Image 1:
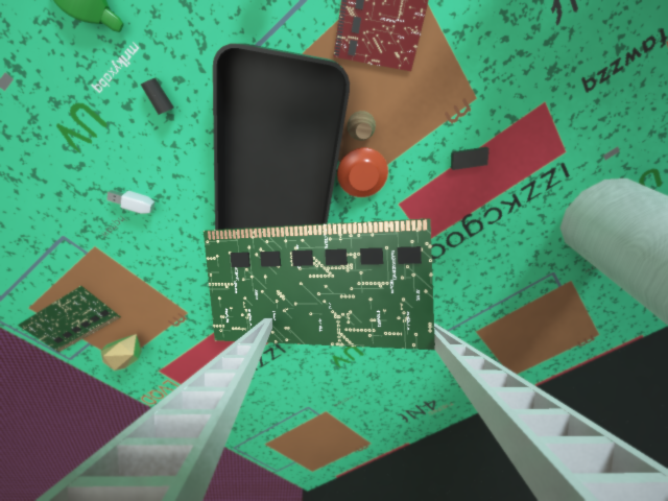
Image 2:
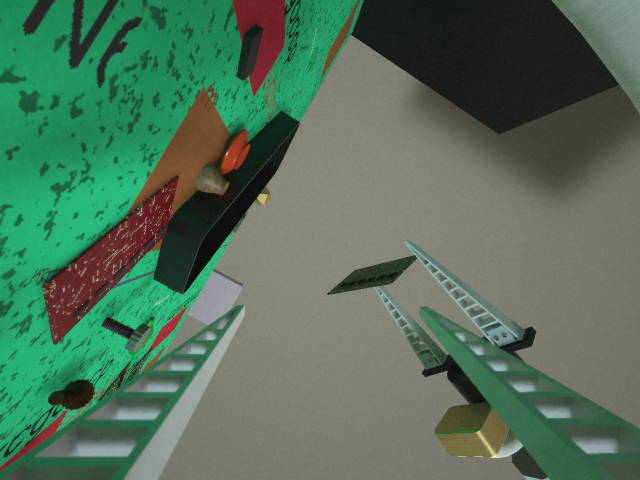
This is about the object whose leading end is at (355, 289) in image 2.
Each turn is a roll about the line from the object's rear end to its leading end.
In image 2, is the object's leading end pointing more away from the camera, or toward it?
toward

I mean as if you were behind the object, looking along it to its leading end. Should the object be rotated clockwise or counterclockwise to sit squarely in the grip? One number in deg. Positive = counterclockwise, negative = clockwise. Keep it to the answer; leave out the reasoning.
-16

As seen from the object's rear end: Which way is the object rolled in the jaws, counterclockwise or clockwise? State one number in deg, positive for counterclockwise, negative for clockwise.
+16

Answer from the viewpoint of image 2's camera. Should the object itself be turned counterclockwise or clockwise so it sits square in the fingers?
counterclockwise

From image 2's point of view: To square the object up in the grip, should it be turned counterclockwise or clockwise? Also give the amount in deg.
counterclockwise, 16 degrees
